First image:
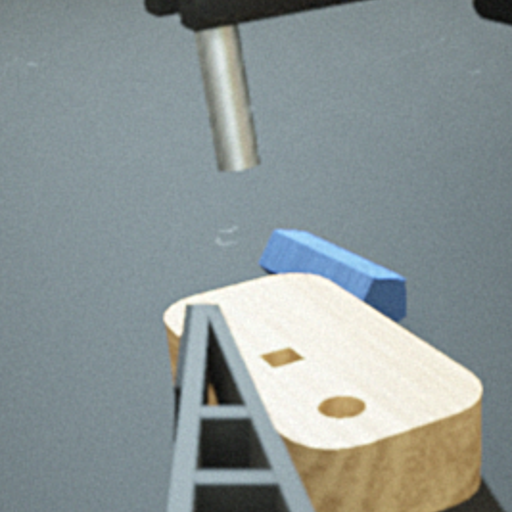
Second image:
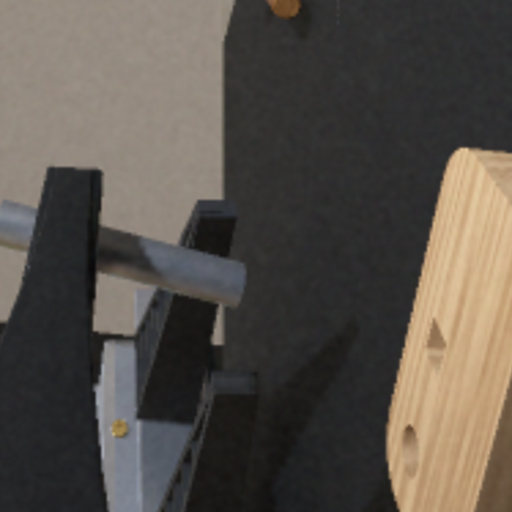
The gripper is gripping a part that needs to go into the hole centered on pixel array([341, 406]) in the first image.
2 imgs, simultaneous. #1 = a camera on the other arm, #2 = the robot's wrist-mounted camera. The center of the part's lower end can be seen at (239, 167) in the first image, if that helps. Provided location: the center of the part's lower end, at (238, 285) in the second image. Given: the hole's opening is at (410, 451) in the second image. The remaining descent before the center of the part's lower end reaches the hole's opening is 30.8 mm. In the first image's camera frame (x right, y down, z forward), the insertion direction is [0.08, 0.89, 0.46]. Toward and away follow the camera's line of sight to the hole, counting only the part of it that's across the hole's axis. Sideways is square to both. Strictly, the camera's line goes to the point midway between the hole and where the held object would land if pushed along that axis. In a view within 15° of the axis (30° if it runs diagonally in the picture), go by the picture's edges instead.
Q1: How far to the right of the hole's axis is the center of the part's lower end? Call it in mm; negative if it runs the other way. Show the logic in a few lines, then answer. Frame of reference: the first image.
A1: Leading end at (239, 167), hole at (341, 406)
Gap along the axis ≈ 30.8 mm
Pushed straight in, it lands at (256, 347)
Its miss has a component of 81.1 px to the left
Scale that way ≈ 6.4 px/mm
Offset = 81.1 / 6.4 = 12.7 mm
Final answer: -12.7
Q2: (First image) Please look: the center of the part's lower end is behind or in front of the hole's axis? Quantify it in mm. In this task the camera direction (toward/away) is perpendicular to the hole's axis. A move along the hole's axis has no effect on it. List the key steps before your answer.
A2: The first image: leading end at (239, 167), hole at (341, 406)
The second image: leading end at (238, 285), hole at (410, 451)
Let g be the gap along the axis, d the offset away from the first image's camera, and s the offset to the right in the first image
s ≈ -12.7 mm
In the first image it looks 37.3 mm out along the axis: 0.87 g + 0.49 d + 0.02 s = 37.3
In the second image it looks 24.0 mm out along the axis: 0.95 g - 0.3 d - 0.12 s = 24.0
Solving: g = 30.7 mm, d = 22.2 mm
Final answer: 22.2 mm behind
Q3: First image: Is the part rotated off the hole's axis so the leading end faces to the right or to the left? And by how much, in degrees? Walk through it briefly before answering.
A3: Leading end at (239, 167)
10 mm back along its center line: (228, 100)
If it were straight, that would be at (233, 101)
The difference has a component of 5.4 px to the left
At about 6.7 px/mm, that's 5.4 / 6.7 = 0.8 mm
Its rear end leans asin(0.8 / 10) = 5° that way, so its leading end points to the right
Final answer: 5° right
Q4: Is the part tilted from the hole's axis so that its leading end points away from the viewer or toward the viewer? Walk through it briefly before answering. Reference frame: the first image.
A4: If it were straight, the part would be seen about 73° from end-on
It's seen about 82° from end-on
Its rear end leans 82 - 73 = 9° away from the viewer, so its leading end points toward the viewer
Final answer: toward
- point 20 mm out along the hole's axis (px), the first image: (335, 281)
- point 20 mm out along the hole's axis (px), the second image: (285, 437)
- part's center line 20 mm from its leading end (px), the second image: (112, 251)
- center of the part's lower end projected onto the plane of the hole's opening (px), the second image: (439, 307)
